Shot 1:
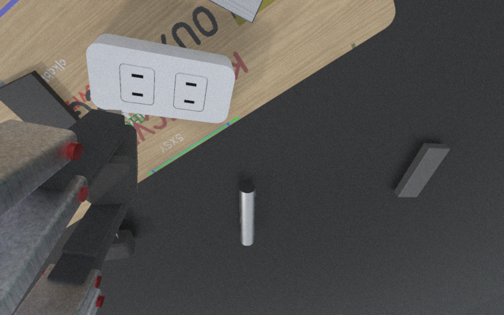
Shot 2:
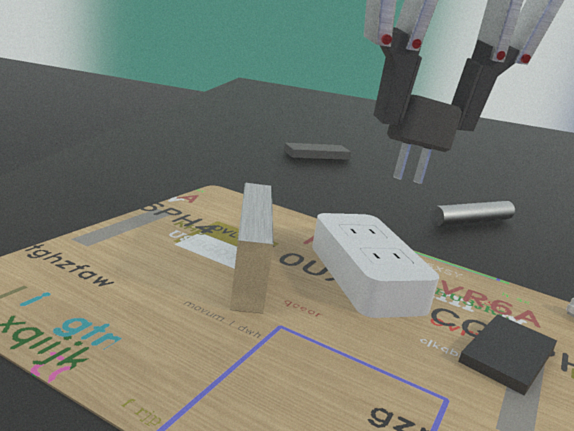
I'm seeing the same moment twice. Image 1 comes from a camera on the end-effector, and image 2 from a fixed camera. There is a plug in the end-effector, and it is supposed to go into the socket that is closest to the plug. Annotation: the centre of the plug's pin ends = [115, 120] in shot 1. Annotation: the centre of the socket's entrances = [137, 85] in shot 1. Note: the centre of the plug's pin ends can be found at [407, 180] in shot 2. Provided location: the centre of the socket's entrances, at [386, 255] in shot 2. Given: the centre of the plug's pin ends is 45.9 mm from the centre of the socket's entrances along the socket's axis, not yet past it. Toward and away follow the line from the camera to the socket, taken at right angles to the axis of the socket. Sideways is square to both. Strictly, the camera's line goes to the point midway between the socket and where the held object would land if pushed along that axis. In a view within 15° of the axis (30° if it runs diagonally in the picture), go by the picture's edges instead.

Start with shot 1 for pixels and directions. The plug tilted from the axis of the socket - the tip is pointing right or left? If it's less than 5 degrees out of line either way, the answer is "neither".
Left
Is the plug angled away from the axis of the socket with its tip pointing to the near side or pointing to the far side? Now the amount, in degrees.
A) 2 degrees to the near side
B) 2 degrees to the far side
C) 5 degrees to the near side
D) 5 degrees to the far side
C
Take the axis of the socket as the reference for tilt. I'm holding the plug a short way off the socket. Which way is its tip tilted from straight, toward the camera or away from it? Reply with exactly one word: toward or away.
toward
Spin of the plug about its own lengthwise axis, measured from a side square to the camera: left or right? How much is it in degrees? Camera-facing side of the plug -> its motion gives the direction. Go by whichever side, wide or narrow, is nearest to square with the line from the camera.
Left, 8 degrees
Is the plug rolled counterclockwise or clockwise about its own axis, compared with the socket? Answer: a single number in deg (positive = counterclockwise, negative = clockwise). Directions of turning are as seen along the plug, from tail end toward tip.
0
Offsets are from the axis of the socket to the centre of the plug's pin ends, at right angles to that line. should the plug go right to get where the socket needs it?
yes
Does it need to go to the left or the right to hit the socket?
right
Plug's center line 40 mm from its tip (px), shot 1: [109, 180]
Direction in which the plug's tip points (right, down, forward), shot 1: [-0.25, -0.72, 0.65]
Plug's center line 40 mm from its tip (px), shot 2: [428, 105]
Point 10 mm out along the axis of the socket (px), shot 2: [390, 239]
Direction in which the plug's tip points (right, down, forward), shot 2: [-0.23, 0.95, 0.18]
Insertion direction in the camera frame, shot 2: [-0.14, 0.92, 0.36]
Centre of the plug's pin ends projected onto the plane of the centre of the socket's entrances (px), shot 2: [389, 258]
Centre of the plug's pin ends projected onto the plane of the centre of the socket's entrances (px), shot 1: [132, 84]
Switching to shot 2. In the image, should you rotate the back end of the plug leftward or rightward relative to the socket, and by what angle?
Leftward, 3°
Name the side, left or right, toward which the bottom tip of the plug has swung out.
left
